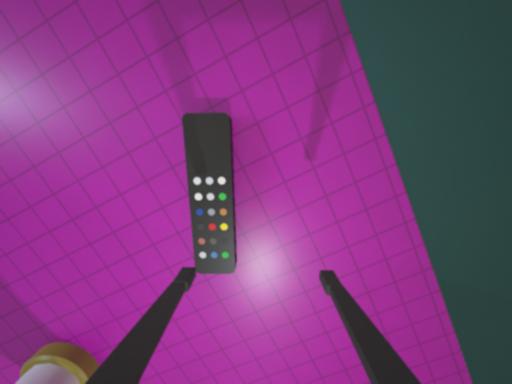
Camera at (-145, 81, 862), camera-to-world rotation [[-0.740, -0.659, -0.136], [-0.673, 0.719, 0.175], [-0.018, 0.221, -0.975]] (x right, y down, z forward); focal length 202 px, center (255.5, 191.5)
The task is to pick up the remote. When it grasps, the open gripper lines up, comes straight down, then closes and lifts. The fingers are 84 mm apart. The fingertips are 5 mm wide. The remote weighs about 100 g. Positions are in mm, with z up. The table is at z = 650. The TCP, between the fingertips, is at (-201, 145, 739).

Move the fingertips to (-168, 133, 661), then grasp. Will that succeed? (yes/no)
no

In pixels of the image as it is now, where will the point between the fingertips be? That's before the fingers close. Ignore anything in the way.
(242, 199)

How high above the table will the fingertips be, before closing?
11 mm

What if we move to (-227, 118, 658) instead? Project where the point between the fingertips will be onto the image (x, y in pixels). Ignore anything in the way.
(293, 225)

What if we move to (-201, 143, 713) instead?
(259, 252)
